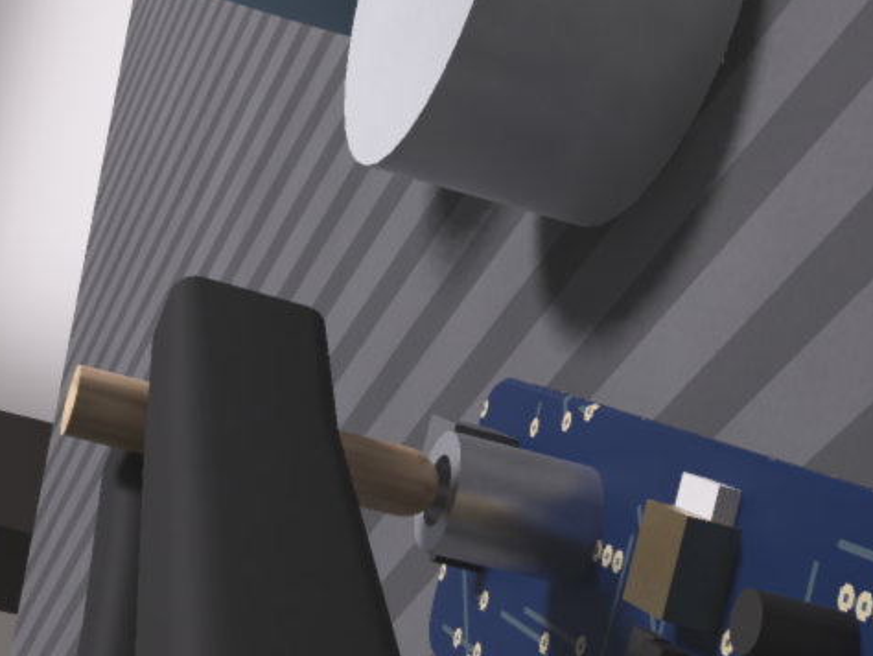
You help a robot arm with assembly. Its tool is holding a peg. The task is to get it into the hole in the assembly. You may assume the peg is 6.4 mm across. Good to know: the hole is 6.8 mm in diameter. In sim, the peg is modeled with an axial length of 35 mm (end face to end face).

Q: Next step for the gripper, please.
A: It's lined up and straight, so push it straight in.

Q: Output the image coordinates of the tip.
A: [435, 489]

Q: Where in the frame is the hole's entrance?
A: [437, 490]

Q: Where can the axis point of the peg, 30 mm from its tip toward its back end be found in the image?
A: [122, 412]

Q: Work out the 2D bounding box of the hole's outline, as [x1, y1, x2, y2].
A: [423, 454, 451, 527]

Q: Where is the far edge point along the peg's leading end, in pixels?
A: [431, 488]

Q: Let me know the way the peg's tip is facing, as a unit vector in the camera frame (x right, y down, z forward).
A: [0.95, 0.26, 0.18]

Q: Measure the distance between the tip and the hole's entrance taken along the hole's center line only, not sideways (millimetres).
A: 0.2 mm

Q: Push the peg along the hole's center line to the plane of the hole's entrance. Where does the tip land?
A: [437, 490]

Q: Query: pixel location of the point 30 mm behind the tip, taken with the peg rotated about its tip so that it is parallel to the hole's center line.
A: [122, 411]

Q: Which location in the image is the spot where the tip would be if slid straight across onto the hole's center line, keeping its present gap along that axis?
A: [435, 490]
